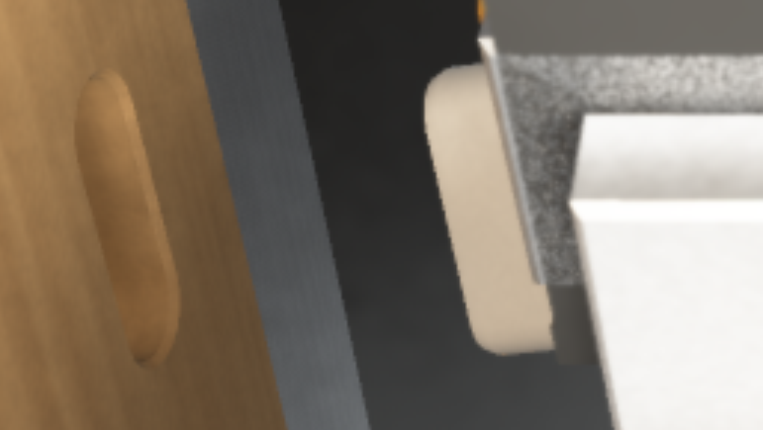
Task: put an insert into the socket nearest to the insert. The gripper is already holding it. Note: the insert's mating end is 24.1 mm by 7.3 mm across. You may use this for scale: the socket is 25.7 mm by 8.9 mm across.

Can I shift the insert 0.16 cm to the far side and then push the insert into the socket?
No. Tilt the insert's rear end 4.9° toward the bottom of the picture and 6.5° to the far side, pivoting on its leading end. Twist it 11.7° counterclockwise, as seen from its rear end. Then make that move, and slide it straight in.
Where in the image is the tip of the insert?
[464, 214]
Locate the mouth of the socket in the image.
[130, 222]
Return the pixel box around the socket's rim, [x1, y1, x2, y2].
[78, 78, 176, 360]
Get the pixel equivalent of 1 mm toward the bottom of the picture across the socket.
12.3
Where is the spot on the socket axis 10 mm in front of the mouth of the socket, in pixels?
[249, 218]
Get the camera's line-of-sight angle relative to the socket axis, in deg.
64.4°
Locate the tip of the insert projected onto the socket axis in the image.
[469, 212]
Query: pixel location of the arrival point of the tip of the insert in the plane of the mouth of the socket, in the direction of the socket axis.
[120, 223]
